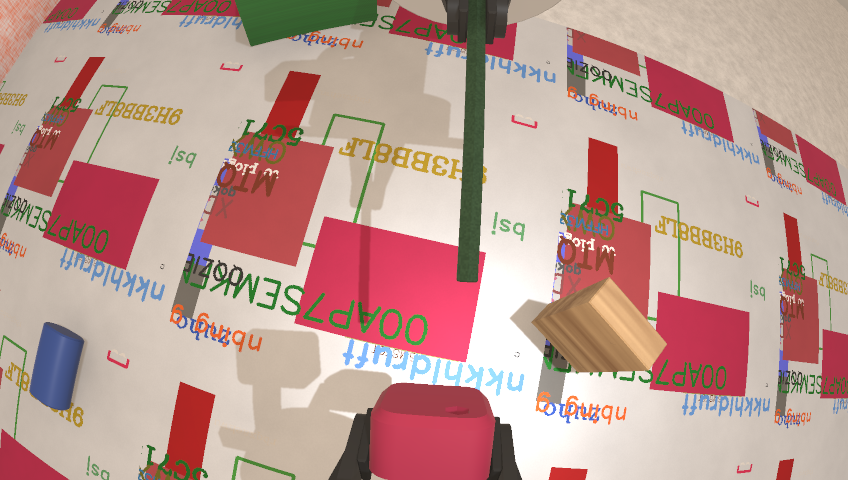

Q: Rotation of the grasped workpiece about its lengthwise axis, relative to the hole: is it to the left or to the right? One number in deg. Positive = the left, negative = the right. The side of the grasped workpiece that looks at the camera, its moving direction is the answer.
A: 0
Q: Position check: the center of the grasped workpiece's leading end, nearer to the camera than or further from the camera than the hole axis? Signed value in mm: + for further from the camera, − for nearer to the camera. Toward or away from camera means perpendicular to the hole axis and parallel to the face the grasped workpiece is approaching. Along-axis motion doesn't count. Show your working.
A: Tip at [466, 282], hole at [457, 410]
Gap along the axis ≈ 29.4 mm
Pushed straight in, it lands at [457, 410]
Its miss has a component of 0.0 px further from the camera
Scale that way ≈ 1.41 px/mm
Offset = 0.0 / 1.41 = 0.0 mm
Answer: 0.0
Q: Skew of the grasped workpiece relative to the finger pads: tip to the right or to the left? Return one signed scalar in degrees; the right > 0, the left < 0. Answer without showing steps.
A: 0
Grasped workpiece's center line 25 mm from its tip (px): [472, 170]
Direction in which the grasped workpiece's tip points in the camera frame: [-0.06, 1.00, -0.08]
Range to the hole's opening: 9.5 cm
